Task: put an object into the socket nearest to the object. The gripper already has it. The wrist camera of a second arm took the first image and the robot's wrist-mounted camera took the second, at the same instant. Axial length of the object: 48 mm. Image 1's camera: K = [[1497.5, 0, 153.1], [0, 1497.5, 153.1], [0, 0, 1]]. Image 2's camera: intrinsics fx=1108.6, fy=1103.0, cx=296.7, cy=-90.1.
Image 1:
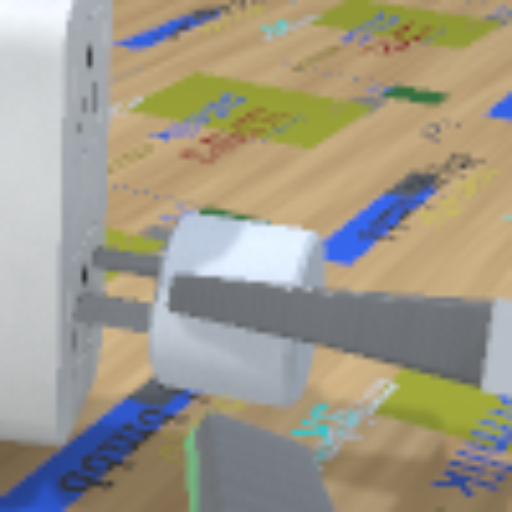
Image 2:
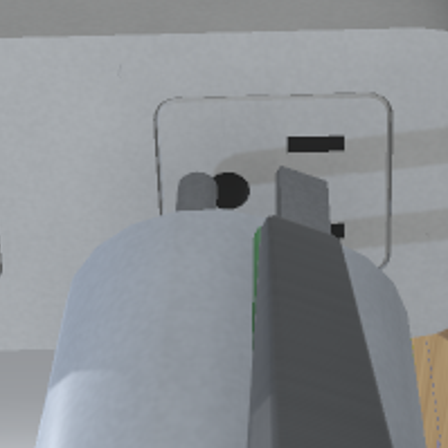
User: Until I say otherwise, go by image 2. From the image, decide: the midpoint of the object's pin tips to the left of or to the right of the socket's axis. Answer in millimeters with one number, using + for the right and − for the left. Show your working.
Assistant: Tip at x=242, y=199, socket at x=275, y=189
Gap along the axis ≈ 1.4 mm
Pushed straight in, it lands at x=242, y=192
Its miss has a component of 33.0 px to the left
Scale that way ≈ 8.05 px/mm
Offset = 33.0 / 8.05 = 4.1 mm
Answer: -4.1
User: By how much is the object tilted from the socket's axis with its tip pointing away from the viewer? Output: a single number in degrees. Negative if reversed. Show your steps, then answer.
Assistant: If it were straight, the object would be seen about 34° from end-on
It's seen about 42° from end-on
Its tail end leans 42 - 34 = 8° away from the viewer, so its tip points toward the viewer
Answer: -8
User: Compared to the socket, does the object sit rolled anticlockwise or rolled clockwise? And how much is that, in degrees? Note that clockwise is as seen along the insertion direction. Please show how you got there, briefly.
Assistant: Across its tip, its midline runs from x=180, y=178 to x=302, y=219
Matched to the socket, that would run from x=175, y=200 to x=308, y=197
So it's rolled about 25° clockwise
Answer: 25° clockwise
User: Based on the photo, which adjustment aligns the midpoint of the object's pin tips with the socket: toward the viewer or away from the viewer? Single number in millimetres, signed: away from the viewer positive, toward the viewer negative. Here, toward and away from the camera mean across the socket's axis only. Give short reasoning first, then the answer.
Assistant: Image 2: tip at x=242, y=199, socket at x=275, y=189
Image 1: tip at x=90, y=283, socket at x=83, y=299
Let g be the gap along the axis, d the offset away from image 2's camera, and s the offset to the right in image 2
s ≈ -4.1 mm
In image 2 it looks 1.0 mm out along the axis: 0.55 g + 0.83 d + 0.02 s = 1.0
In image 1 it looks 1.0 mm out along the axis: 0.98 g - 0.18 d + 0.08 s = 1.0
Solving: g = 1.4 mm, d = 0.4 mm
Answer: -0.4
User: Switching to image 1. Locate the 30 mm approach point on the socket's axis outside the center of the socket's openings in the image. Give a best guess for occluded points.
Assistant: x=219, y=315
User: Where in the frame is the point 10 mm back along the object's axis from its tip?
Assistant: x=133, y=291
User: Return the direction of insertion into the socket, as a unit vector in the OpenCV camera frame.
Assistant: [-0.98, -0.10, 0.16]
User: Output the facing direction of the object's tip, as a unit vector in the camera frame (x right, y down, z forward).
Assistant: [-0.95, -0.13, 0.29]
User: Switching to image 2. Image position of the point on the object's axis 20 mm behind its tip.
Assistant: x=237, y=327
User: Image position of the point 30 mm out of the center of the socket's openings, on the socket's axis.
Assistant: x=278, y=362
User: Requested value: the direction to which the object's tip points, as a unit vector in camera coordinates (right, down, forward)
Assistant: [-0.02, -0.46, 0.89]
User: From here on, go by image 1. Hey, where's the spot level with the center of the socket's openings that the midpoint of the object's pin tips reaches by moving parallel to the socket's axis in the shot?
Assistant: x=83, y=283
